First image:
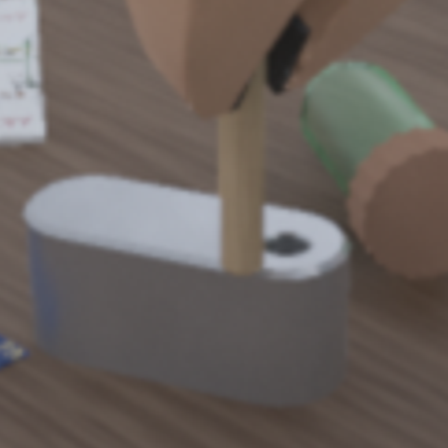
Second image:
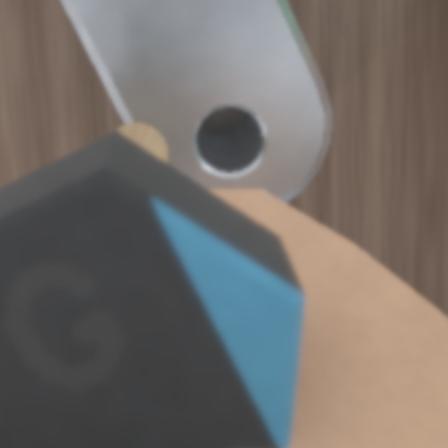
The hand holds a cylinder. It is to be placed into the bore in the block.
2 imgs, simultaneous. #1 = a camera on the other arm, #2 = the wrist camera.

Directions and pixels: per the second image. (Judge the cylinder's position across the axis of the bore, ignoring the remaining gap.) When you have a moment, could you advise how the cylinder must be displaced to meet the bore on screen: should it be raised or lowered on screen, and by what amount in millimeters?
Raised, 1.3 mm
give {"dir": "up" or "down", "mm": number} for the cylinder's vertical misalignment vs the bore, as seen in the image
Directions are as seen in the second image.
{"dir": "down", "mm": 1.3}
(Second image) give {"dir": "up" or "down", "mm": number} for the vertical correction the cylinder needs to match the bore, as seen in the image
{"dir": "up", "mm": 1.3}
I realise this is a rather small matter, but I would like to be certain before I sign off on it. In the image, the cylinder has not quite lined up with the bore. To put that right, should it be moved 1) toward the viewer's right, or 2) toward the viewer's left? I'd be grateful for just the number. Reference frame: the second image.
1
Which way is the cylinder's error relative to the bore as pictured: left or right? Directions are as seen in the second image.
Left
